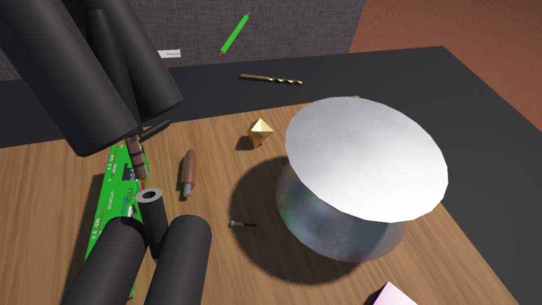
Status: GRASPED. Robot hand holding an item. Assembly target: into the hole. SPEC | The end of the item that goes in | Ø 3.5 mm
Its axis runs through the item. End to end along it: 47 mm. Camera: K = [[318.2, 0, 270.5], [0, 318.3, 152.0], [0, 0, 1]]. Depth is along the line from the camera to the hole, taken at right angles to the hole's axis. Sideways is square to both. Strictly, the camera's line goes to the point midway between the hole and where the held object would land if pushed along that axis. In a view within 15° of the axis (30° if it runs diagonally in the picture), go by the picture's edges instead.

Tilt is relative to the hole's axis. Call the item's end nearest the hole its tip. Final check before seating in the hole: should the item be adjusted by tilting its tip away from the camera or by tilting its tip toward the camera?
It should be adjusted by tilting its tip 9° away from the camera.

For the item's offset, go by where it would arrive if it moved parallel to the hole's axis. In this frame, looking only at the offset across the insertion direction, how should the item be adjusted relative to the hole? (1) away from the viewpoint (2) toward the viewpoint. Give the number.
1

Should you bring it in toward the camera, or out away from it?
Out away from it

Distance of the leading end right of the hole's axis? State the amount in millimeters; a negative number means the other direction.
-1

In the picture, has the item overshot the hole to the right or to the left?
It has overshot to the left.

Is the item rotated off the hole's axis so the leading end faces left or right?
Right

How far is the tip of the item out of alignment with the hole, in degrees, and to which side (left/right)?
2 degrees, right
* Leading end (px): (142, 178)
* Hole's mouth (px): (149, 195)
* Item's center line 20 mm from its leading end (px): (124, 113)
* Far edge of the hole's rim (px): (148, 191)
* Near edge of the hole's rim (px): (149, 198)
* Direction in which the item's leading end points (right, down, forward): [0.12, 0.94, 0.33]
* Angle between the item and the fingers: 17 degrees
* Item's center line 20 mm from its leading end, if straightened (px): (127, 116)
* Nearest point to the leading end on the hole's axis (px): (144, 176)
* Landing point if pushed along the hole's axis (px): (146, 197)
